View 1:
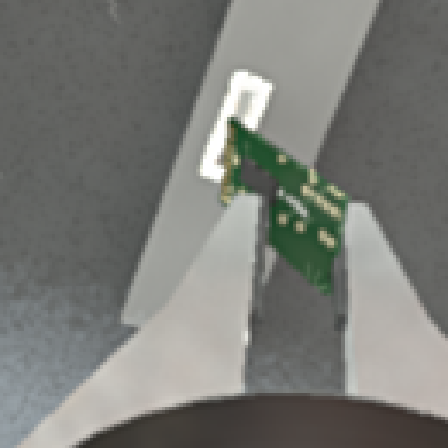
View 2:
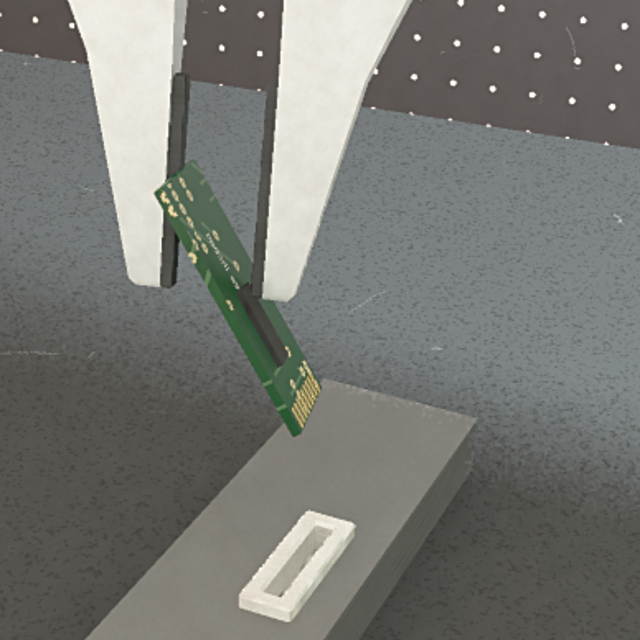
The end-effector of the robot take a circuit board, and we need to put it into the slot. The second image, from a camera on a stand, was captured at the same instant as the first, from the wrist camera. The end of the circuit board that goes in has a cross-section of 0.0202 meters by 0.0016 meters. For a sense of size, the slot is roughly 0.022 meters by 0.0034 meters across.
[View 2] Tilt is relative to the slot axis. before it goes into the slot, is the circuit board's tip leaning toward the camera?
yes
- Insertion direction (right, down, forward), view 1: [-0.01, -0.28, 0.96]

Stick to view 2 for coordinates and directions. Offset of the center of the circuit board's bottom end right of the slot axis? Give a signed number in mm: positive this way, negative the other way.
0.4
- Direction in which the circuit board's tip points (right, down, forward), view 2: [0.45, 0.84, 0.32]
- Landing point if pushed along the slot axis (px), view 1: [233, 134]
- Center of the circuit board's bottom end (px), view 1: [225, 159]

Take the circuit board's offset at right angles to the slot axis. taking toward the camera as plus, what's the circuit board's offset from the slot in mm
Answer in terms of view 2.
-1.0 mm

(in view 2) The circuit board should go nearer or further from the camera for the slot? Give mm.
Nearer, 1.0 mm.

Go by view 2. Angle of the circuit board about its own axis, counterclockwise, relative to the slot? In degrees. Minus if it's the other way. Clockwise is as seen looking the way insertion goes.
16

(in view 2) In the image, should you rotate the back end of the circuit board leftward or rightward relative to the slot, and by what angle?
Rightward, 31°

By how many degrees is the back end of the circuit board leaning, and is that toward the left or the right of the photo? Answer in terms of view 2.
31°, toward the left.
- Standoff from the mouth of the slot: 28.6 mm
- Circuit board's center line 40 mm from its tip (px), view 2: [185, 193]
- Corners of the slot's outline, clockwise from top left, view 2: [315, 522], [333, 527], [281, 595], [262, 589]
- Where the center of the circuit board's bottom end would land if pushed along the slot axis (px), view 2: [301, 553]
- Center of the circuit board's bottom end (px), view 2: [308, 412]
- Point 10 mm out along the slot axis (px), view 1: [232, 138]
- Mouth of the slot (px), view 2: [299, 557]
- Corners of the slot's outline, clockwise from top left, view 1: [242, 87], [255, 92], [226, 171], [213, 166]
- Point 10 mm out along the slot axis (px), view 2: [301, 509]
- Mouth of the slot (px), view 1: [234, 130]
